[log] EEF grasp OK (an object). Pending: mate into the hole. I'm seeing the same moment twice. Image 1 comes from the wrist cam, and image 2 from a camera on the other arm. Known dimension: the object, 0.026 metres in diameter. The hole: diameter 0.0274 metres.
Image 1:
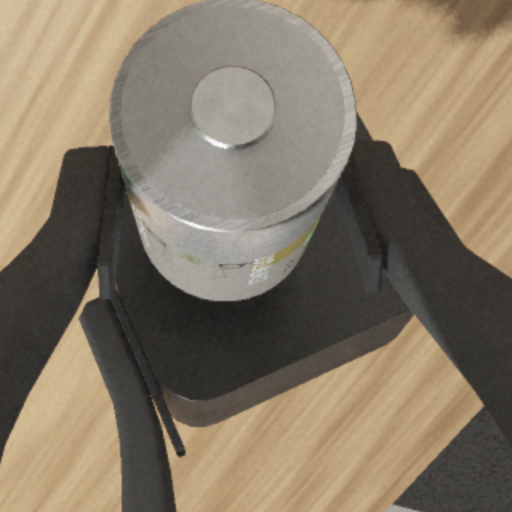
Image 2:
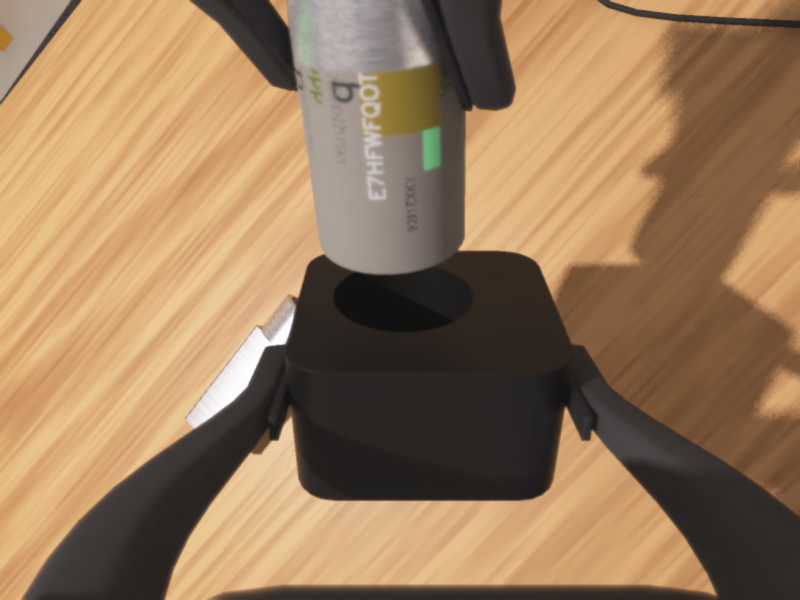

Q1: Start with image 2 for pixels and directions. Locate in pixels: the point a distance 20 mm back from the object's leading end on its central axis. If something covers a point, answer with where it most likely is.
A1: x=385, y=128
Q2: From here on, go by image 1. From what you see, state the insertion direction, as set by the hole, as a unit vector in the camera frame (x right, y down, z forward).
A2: [0.02, 0.42, 0.91]
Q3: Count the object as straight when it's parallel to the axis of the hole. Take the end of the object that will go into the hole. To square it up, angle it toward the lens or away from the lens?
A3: Toward the lens
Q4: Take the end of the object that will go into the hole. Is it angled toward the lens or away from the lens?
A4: Away from the lens
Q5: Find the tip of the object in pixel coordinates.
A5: x=224, y=214
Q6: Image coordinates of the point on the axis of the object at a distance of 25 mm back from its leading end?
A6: x=227, y=171
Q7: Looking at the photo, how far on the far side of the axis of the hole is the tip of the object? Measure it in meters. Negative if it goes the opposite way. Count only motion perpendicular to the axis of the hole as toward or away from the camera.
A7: -0.004
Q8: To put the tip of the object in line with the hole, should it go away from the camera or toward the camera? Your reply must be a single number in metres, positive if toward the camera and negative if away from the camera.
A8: -0.004
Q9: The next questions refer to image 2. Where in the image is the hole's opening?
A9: x=403, y=294
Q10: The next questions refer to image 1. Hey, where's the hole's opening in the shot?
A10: x=224, y=218
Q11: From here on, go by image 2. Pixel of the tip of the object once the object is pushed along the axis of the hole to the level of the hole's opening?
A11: x=392, y=303
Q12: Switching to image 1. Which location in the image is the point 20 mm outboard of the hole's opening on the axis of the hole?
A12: x=227, y=174
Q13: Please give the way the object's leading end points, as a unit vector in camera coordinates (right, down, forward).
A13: [0.03, 0.31, 0.95]
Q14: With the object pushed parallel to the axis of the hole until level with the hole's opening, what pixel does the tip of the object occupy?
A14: x=222, y=242
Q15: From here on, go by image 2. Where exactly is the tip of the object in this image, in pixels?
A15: x=392, y=236
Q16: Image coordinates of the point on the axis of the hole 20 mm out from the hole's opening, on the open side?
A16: x=403, y=197
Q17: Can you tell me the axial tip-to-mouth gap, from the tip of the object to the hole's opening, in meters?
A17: 0.014
